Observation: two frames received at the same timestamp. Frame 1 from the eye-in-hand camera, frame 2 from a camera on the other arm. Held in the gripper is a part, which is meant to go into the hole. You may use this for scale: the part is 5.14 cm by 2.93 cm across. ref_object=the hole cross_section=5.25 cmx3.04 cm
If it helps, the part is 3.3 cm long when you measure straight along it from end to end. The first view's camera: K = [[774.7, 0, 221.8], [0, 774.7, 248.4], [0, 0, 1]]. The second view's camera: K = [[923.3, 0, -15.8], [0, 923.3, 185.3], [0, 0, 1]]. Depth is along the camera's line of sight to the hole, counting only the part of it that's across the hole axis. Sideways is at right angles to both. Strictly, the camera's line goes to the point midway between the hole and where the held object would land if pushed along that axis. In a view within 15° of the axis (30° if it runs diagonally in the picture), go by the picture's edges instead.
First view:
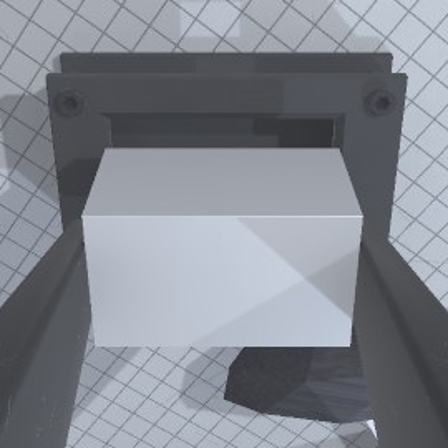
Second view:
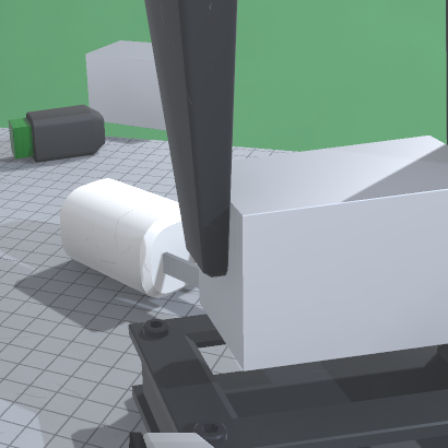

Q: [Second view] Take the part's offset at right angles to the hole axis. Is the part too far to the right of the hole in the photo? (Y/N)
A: Y

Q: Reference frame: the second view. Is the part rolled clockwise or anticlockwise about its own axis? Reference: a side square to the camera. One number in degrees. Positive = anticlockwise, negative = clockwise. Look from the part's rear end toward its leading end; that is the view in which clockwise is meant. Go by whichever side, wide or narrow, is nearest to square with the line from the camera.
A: 25
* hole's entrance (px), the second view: (333, 355)
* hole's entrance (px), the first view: (222, 181)
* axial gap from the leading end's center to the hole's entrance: 10.2 mm
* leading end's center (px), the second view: (338, 319)
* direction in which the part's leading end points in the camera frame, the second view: [0.11, 0.93, 0.35]
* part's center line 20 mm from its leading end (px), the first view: (222, 251)
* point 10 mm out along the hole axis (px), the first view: (222, 199)
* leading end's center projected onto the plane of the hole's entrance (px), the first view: (222, 189)
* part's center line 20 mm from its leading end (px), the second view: (341, 233)
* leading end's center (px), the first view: (222, 208)
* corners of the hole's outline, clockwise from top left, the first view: (107, 121), (336, 121), (327, 237), (116, 237)
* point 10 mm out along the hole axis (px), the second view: (334, 315)
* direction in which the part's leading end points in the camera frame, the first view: [0.00, -0.49, 0.87]

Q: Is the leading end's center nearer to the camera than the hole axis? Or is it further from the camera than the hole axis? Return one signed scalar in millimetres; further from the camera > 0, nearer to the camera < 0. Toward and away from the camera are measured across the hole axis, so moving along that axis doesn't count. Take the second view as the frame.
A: -1.9

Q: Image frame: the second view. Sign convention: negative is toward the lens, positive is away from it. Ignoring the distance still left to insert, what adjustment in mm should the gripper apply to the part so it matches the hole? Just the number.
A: 1.9
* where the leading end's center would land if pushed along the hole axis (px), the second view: (337, 360)

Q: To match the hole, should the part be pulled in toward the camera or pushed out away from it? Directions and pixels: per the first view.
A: Pulled in

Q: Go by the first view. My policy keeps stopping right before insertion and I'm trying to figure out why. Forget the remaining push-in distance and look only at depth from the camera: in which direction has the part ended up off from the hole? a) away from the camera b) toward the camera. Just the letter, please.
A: a
